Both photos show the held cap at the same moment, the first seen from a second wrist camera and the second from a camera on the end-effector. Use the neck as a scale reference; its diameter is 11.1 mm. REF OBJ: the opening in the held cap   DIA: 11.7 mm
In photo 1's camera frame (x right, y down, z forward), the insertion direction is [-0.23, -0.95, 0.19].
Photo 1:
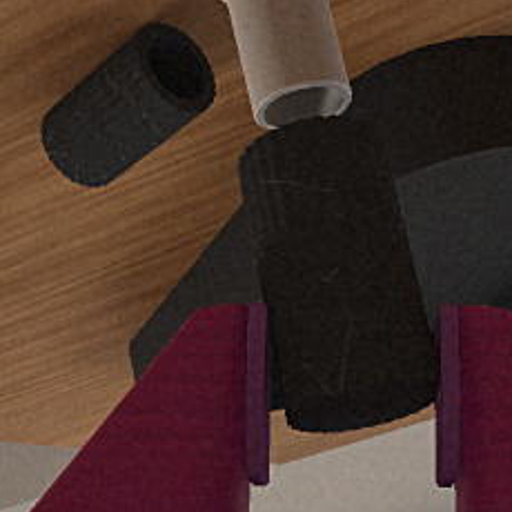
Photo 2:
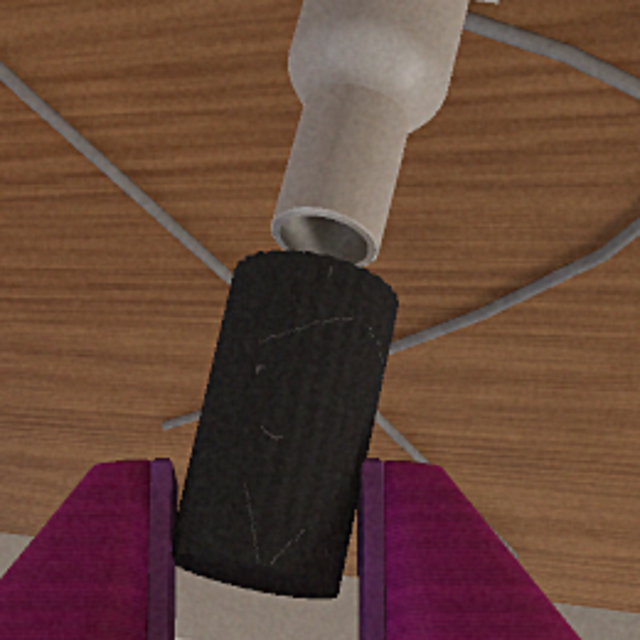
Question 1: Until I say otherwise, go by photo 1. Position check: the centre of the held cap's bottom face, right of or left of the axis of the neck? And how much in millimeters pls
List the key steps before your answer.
Leading end at (310, 157), neck at (303, 108)
Gap along the axis ≈ 5.6 mm
Pushed straight on, it lands at (299, 111)
Its miss has a component of 4.6 px left
Scale that way ≈ 9.0 px/mm
Offset = 4.6 / 9.0 = 0.5 mm
Answer: left, 0.5 mm
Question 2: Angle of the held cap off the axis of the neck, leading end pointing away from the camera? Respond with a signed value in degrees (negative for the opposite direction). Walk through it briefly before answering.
Leading end at (310, 157)
20 mm back along its center line: (347, 323)
If it were straight, that would be at (352, 327)
The difference has a component of 4.3 px toward the camera
At about 2.39 px/mm, that's 4.3 / 2.39 = 1.8 mm
Its rear end leans asin(1.8 / 20) = 5° that way, so its leading end points away from the camera
Answer: 5
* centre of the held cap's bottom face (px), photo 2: (316, 288)
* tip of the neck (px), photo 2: (323, 241)
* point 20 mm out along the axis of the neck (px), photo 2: (276, 423)
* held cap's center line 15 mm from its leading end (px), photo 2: (284, 432)
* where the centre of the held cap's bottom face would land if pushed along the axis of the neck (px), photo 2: (328, 239)
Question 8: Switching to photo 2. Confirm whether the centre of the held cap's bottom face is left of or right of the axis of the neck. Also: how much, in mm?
right, 0.4 mm
